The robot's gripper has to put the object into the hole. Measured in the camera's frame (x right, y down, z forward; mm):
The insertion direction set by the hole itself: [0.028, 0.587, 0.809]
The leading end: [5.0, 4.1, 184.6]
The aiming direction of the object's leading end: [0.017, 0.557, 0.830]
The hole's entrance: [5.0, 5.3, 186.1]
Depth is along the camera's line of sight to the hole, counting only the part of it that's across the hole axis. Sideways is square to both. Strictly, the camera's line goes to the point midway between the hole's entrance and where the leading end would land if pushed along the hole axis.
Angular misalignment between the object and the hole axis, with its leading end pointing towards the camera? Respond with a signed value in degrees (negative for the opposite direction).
-2

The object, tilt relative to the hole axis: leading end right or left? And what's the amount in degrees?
1 deg left

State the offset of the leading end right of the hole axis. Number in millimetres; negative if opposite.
0
